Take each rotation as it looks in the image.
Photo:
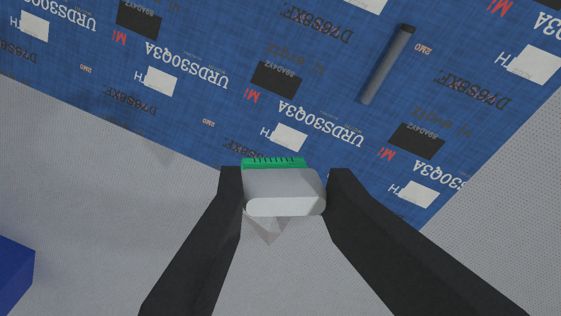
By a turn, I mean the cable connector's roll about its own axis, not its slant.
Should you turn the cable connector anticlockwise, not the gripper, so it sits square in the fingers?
no
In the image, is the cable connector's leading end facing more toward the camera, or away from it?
away
